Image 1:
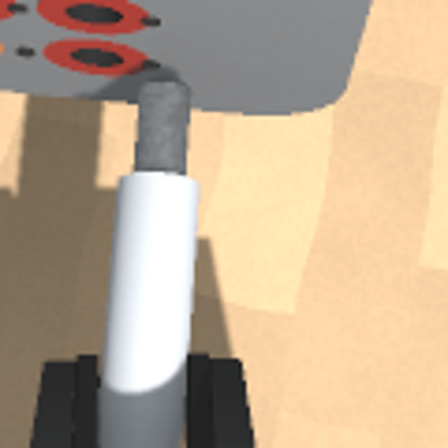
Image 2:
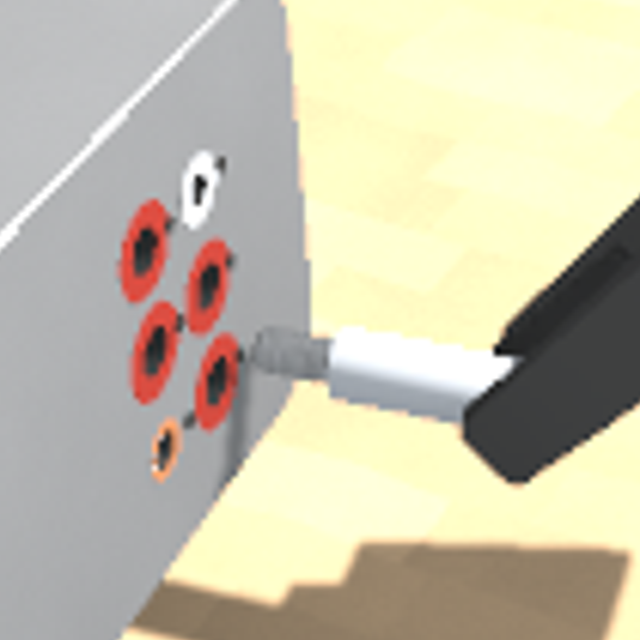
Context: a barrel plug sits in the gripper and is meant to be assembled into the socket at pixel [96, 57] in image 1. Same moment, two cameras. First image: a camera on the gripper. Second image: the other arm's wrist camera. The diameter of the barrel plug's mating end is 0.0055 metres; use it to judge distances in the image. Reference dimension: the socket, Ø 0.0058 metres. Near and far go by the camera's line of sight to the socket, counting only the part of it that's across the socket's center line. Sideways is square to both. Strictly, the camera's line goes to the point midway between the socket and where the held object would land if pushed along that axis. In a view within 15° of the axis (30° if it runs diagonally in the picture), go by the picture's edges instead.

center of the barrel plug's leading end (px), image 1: (166, 82)
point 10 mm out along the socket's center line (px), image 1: (85, 147)
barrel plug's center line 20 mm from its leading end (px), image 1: (152, 268)
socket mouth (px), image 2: (217, 381)
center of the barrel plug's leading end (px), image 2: (259, 347)
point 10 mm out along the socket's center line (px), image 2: (290, 398)
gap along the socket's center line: 2.0 mm
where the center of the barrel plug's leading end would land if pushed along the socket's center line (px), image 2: (244, 344)
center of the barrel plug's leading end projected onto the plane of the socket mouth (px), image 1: (168, 64)
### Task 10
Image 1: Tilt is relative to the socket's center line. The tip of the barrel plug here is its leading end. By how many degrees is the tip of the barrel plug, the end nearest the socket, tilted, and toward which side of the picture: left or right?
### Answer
2° to the left
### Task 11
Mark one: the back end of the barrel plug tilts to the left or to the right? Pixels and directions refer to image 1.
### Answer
right
